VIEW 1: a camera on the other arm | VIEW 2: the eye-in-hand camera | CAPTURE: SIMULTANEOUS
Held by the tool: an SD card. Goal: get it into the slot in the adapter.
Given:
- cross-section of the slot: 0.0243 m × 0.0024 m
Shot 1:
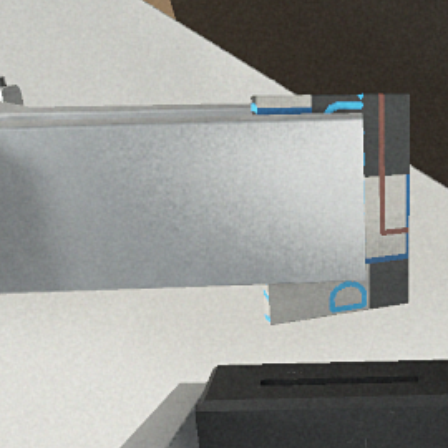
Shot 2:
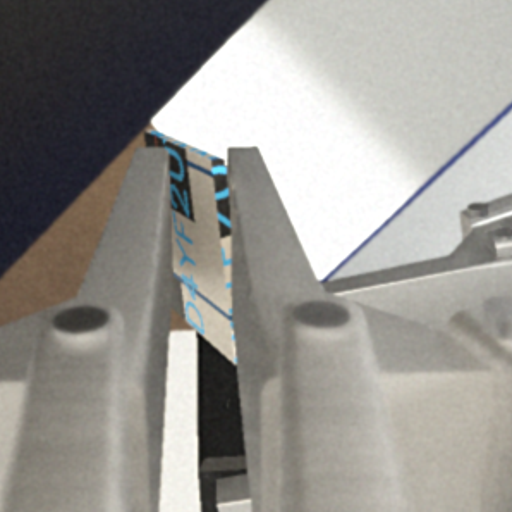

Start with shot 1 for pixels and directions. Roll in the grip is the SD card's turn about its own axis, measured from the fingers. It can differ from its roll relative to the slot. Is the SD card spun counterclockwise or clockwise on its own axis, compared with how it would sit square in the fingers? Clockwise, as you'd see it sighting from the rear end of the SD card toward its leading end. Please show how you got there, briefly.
Across its leading end, its midline runs from (267,324) to (405,302)
Square in the fingers, that would run from (263,314) to (416,311)
So it's rolled about 27° counterclockwise
Answer: counterclockwise
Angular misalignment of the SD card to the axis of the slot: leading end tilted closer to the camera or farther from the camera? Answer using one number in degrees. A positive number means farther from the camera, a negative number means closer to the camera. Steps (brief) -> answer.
If it were straight, the SD card would be seen about 71° from end-on
It's seen about 74° from end-on
Its rear end leans 74 - 71 = 3° farther from the camera, so its leading end points closer to the camera
Answer: -3
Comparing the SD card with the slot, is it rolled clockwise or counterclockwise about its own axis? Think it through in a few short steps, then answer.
Across its leading end, its midline runs from (267,324) to (405,302)
Matched to the slot, that would run from (263,314) to (416,311)
So it's rolled about 27° counterclockwise
Answer: counterclockwise
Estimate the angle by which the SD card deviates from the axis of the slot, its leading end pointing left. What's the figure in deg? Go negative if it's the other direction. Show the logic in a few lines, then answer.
Leading end at (339,312)
30 mm back along its center line: (334,109)
If it were straight, that would be at (333,110)
The difference has a component of 0.8 px right
At about 7.07 px/mm, that's 0.8 / 7.07 = 0.1 mm
Its rear end leans asin(0.1 / 30) = 0° that way
Answer: 0
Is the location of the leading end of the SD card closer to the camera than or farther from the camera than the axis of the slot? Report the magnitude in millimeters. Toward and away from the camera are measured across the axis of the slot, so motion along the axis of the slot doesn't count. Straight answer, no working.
farther, 6.8 mm
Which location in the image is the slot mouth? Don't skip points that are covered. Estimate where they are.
(339,380)
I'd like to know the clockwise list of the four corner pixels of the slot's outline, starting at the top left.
(261,379), (418,375), (419,382), (259,386)
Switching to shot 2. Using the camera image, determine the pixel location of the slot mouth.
(248,376)
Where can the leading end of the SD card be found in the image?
(204,331)
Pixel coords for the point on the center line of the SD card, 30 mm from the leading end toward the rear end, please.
(181,155)
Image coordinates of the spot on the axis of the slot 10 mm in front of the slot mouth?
(245,322)
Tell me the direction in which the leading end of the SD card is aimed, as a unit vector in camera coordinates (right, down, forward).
[0.12, 0.95, 0.28]
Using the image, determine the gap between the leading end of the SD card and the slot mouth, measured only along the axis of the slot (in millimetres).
8.7 mm
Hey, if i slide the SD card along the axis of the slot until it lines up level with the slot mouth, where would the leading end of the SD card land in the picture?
(207,378)
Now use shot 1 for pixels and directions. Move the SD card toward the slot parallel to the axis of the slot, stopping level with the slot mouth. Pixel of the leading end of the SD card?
(341,363)
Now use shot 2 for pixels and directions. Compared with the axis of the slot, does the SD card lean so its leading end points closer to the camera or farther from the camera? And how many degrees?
0°
